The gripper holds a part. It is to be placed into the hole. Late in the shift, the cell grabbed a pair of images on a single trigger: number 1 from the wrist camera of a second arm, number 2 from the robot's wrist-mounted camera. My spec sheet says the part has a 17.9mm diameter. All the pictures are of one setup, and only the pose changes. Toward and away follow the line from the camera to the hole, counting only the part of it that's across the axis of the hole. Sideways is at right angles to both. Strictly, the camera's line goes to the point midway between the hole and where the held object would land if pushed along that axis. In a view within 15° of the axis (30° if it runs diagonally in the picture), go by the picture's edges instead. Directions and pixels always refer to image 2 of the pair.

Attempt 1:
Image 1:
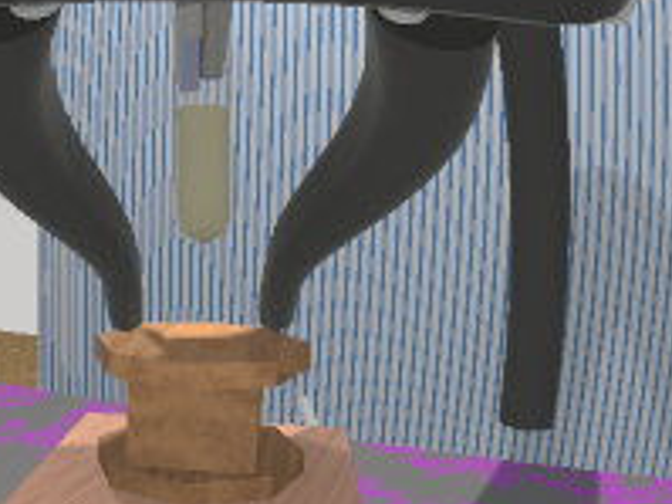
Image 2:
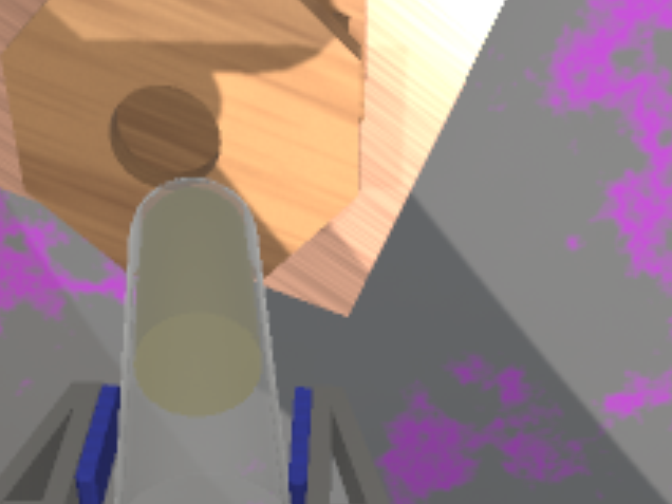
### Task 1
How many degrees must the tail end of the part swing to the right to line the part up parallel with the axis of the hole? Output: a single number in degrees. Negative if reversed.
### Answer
-9
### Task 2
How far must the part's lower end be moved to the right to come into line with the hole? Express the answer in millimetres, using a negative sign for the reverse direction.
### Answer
-8
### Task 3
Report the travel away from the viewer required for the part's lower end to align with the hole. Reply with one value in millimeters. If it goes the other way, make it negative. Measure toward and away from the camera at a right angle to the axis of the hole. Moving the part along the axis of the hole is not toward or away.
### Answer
4
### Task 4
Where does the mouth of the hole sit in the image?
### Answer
[165, 138]
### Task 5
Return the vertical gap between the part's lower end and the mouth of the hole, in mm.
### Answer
27

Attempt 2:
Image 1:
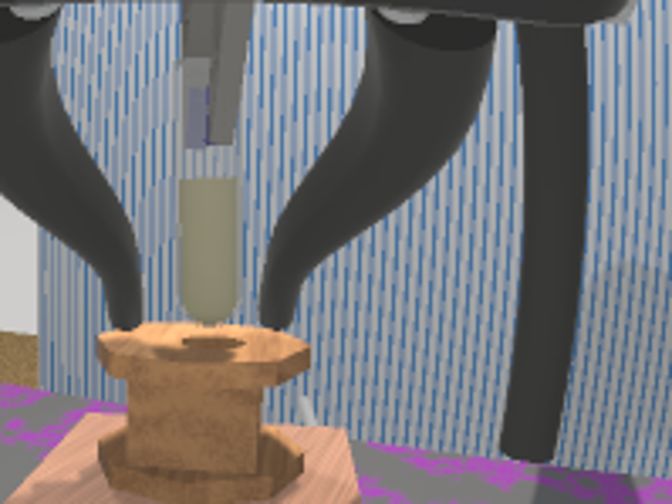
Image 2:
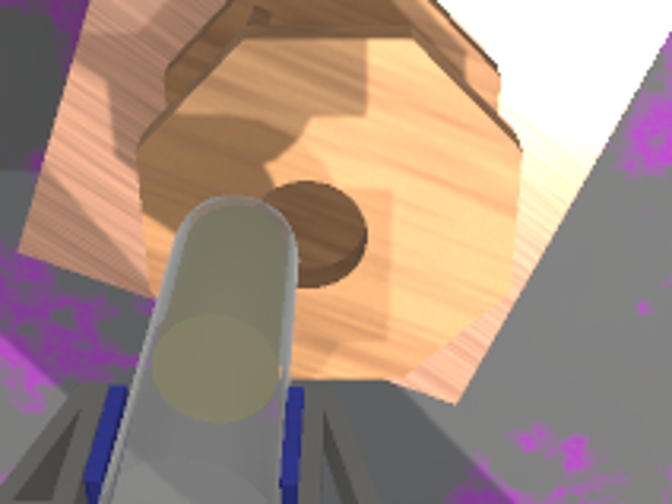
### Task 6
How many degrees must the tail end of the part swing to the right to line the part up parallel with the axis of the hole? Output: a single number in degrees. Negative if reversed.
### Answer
0
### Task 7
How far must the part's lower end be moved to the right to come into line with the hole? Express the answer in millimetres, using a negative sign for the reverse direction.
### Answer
10
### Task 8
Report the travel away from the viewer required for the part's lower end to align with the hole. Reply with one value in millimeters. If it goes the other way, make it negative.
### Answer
2
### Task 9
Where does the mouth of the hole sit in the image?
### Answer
[307, 236]
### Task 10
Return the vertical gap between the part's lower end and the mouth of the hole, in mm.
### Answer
6

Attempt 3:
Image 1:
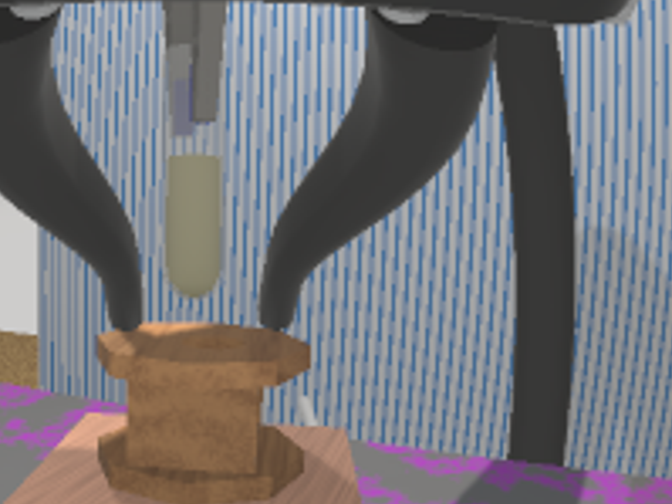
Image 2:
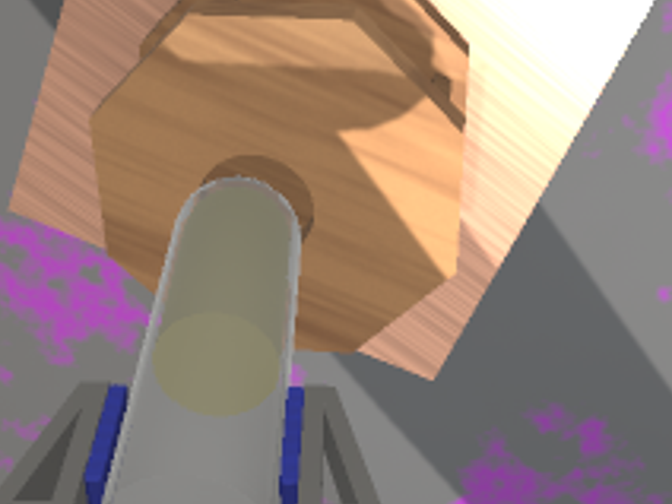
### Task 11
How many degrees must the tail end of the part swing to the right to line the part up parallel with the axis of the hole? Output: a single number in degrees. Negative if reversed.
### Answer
-5
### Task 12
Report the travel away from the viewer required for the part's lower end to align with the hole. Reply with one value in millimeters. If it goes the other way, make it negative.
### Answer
6
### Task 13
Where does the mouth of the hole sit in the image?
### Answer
[255, 208]
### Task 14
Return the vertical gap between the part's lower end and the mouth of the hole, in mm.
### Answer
12

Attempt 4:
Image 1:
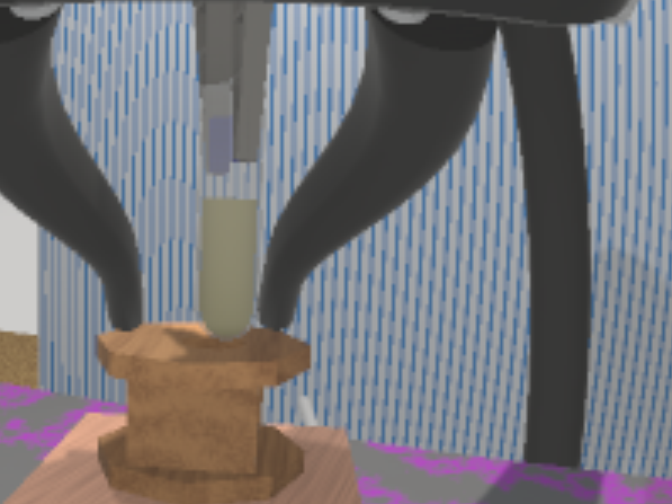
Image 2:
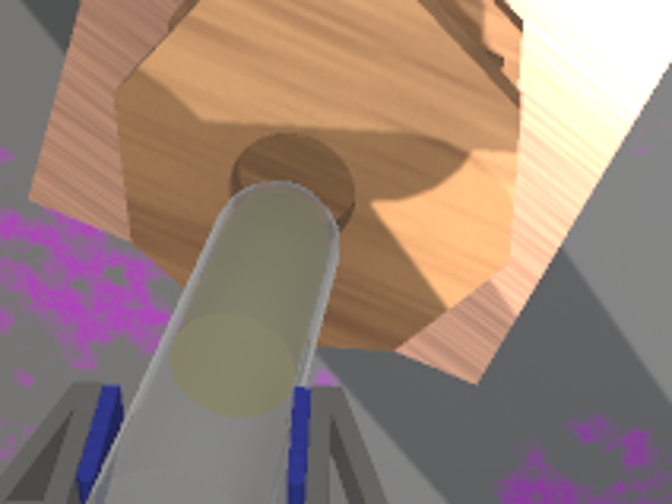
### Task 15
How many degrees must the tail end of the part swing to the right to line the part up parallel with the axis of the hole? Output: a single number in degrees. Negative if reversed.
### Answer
0
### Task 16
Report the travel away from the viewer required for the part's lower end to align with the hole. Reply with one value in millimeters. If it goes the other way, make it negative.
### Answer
-3
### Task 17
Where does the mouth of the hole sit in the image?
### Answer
[292, 192]
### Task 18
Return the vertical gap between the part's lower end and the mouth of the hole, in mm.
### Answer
1
